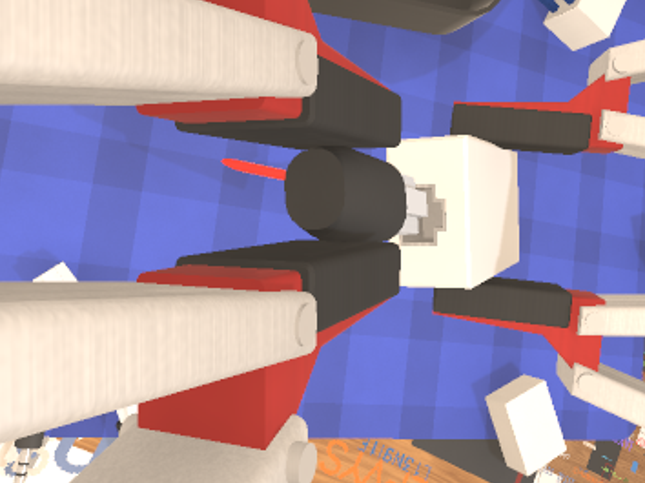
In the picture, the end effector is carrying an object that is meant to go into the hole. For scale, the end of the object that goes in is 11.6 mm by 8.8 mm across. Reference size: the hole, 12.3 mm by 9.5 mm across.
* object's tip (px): (402, 207)
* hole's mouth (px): (417, 215)
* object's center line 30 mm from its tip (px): (340, 194)
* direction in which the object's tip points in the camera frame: [0.41, 0.06, 0.91]
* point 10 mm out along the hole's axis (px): (402, 216)
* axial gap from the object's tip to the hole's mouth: 11 mm
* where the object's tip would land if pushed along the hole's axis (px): (418, 206)
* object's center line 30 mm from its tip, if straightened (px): (340, 210)
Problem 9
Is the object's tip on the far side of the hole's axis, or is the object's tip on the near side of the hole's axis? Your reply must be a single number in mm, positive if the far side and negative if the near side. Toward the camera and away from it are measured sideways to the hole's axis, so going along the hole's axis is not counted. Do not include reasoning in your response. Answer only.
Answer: 0
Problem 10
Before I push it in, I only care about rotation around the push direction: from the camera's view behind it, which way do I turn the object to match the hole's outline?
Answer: Clockwise
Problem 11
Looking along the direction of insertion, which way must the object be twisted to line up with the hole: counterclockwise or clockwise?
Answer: clockwise
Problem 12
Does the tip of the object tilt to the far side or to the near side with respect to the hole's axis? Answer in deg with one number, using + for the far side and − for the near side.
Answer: 1
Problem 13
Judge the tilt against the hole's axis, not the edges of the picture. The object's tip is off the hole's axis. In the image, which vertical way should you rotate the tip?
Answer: Up
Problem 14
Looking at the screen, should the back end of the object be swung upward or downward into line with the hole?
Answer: downward
